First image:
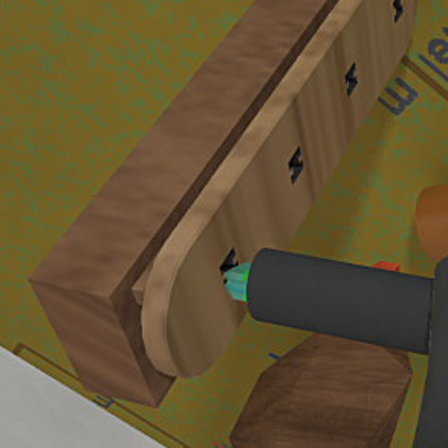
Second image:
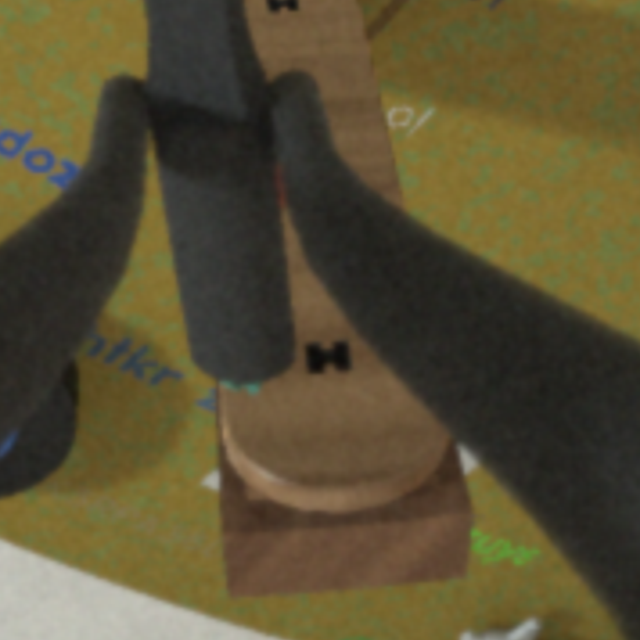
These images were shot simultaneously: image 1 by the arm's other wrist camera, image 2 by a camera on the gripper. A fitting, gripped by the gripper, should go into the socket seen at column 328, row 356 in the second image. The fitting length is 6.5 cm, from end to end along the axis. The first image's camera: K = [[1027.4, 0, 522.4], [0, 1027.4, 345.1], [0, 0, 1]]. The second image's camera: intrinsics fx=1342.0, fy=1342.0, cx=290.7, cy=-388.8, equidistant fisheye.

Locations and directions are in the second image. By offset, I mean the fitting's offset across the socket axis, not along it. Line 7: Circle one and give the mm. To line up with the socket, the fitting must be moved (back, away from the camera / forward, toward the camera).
Back, away from the camera, 9 mm
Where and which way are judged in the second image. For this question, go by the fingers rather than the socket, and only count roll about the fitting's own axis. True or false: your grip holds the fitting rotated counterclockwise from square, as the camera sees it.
False
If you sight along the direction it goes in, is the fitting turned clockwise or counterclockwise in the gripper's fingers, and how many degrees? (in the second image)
Clockwise, 24 degrees
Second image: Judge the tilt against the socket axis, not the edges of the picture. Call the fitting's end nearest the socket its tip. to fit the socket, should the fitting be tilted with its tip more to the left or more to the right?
left
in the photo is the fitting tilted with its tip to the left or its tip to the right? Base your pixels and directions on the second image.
right
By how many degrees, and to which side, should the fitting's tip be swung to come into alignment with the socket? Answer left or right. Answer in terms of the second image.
3 degrees, left
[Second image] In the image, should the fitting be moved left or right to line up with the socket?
Right
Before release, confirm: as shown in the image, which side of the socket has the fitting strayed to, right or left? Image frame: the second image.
Left
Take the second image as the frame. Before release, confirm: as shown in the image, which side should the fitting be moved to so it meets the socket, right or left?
Right
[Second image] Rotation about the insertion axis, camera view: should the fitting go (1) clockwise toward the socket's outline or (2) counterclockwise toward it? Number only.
2
